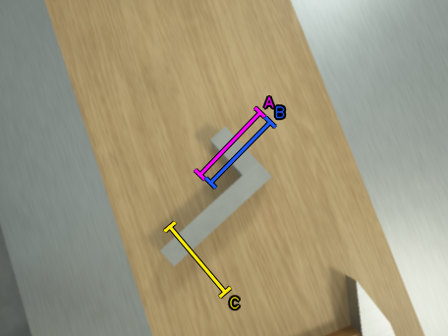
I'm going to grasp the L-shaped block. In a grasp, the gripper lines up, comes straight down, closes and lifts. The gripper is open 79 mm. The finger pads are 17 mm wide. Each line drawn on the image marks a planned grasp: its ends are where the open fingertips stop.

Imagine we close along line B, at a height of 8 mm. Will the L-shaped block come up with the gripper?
Yes
